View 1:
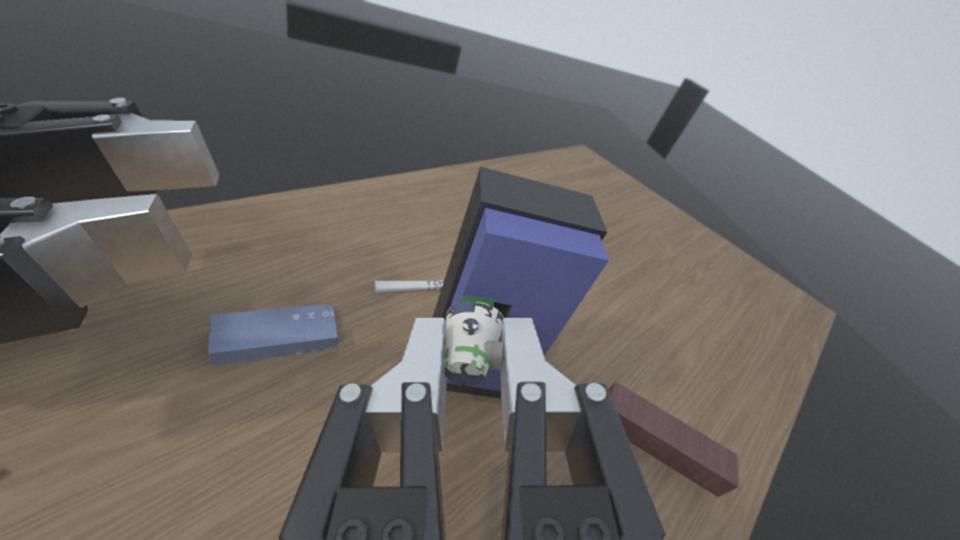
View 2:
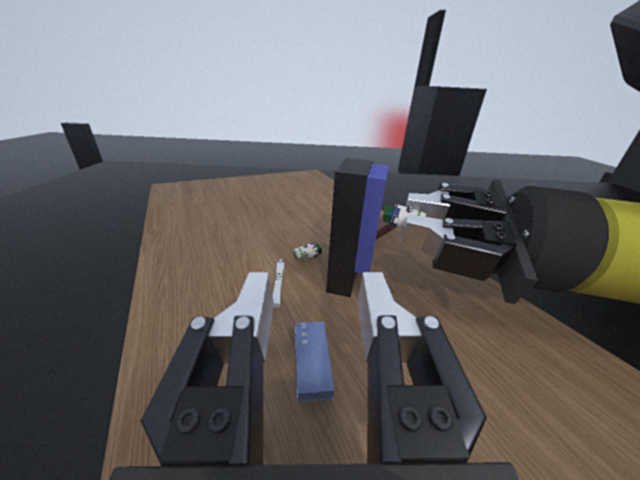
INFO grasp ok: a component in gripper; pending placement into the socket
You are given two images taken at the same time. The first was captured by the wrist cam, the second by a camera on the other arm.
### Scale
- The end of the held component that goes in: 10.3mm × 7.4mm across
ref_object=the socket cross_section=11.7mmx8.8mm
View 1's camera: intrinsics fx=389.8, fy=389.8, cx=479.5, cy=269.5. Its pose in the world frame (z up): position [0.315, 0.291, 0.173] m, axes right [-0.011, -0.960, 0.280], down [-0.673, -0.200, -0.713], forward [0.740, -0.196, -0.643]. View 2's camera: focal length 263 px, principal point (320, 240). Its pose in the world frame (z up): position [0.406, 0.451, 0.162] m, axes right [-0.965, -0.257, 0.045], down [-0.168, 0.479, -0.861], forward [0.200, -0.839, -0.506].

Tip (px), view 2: (384, 213)
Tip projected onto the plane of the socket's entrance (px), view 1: (478, 298)

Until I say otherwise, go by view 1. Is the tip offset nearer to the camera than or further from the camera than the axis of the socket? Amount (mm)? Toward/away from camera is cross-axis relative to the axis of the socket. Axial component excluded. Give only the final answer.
Nearer, 6.8 mm

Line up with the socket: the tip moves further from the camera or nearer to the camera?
Further
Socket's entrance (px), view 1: (490, 311)
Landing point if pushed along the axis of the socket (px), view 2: (380, 213)
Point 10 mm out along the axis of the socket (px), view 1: (491, 334)

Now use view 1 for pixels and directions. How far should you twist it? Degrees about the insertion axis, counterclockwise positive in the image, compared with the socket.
-16

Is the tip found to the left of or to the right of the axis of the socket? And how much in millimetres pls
Left, 4.2 mm

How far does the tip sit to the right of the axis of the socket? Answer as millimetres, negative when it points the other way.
-4.2
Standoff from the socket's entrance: 3.2 mm
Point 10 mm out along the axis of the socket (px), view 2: (392, 218)
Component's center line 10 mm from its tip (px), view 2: (398, 216)
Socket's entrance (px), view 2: (379, 216)
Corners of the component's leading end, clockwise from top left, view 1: (463, 295), (493, 298), (492, 314), (463, 311)

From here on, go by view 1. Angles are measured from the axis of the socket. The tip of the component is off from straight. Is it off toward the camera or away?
away

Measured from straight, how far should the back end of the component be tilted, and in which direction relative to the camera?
6°, away from the camera
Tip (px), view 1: (478, 305)
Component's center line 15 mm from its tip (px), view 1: (471, 338)
